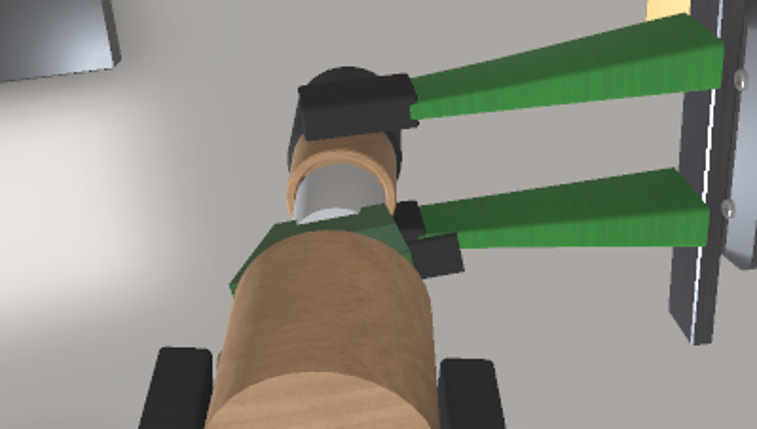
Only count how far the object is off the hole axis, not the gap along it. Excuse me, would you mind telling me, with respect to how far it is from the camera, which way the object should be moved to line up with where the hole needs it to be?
Farther from the camera
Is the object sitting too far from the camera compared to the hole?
No
